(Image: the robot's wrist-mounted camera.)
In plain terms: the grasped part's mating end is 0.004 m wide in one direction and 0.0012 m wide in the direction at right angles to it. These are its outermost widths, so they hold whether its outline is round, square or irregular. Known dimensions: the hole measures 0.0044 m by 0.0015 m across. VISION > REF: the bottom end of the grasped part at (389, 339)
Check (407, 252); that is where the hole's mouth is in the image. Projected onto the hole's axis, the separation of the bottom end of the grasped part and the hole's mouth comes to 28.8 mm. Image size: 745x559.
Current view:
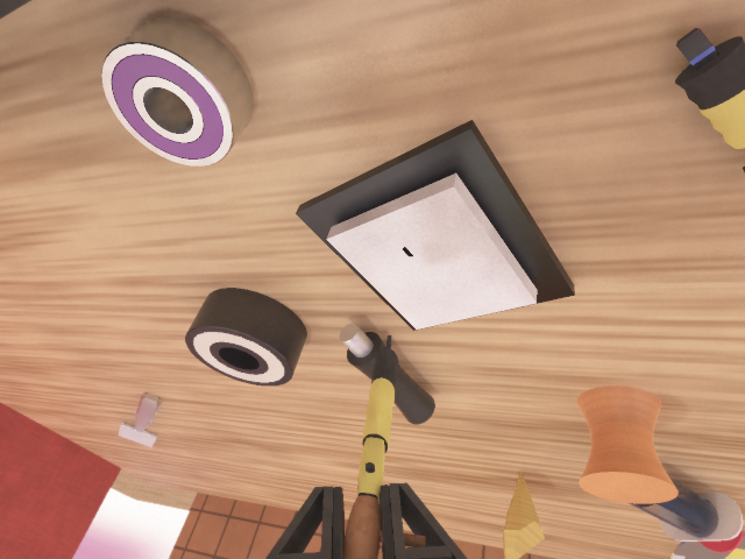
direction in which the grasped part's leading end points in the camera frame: [0.13, -0.71, 0.69]
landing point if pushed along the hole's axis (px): (409, 255)

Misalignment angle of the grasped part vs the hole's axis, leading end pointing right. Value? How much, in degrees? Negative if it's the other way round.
-5

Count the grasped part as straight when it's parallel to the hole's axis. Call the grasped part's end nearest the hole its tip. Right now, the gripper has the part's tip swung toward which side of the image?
Left

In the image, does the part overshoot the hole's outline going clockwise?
Yes.

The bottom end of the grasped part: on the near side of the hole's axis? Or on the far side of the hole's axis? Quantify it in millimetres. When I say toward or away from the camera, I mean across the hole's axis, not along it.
1.0 mm to the far side

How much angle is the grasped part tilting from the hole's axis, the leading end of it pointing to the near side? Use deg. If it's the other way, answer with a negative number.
-6

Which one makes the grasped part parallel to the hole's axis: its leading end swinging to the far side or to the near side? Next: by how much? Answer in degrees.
6° to the near side
